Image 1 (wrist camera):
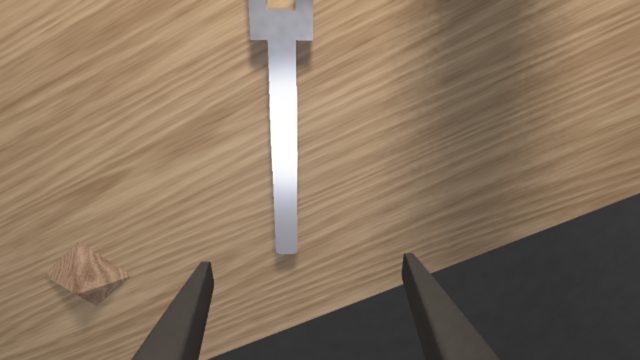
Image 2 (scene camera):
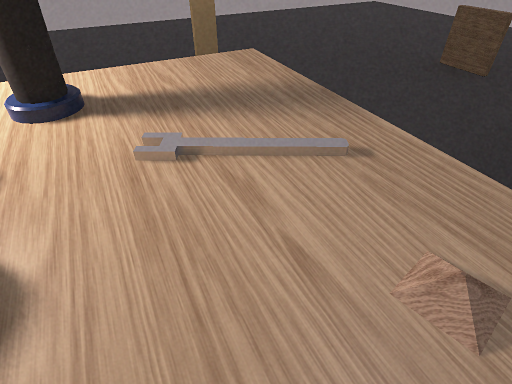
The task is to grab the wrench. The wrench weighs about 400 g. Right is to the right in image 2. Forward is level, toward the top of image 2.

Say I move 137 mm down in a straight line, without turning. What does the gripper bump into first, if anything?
Nothing
